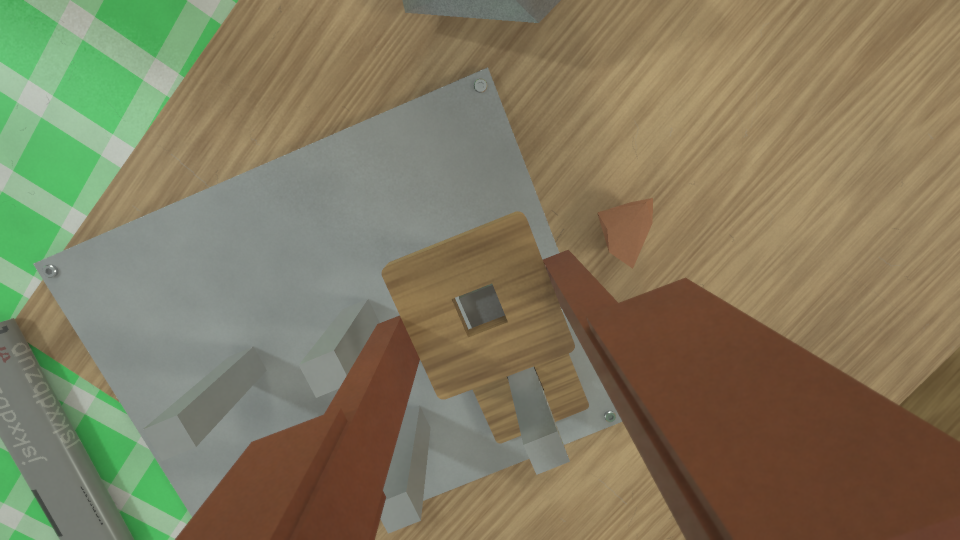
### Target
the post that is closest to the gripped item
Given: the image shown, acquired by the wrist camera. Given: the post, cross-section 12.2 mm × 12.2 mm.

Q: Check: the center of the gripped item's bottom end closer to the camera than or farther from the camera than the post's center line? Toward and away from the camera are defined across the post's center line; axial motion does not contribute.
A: Closer

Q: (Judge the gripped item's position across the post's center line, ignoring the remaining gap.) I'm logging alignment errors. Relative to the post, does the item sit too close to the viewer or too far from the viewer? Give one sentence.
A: It sits too close to the viewer.

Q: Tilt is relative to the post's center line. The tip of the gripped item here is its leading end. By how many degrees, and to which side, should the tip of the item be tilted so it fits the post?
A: 2° to the left

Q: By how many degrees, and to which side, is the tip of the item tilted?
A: 2° to the right

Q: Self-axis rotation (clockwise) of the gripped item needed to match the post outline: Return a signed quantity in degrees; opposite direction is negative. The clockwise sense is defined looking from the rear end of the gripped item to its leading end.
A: -1

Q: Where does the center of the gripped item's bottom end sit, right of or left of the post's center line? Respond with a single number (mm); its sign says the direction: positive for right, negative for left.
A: -1.2

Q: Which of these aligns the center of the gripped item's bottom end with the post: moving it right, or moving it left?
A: Right
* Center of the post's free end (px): x=484, y=308
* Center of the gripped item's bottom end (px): x=479, y=303
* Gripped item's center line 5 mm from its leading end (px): x=479, y=308
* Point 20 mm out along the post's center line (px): x=488, y=328
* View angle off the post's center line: 16°
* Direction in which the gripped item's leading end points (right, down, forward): [-0.01, -0.23, 0.97]
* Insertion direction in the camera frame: [-0.05, -0.21, 0.98]
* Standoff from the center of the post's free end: 1.1 mm
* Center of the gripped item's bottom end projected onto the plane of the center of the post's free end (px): x=479, y=302
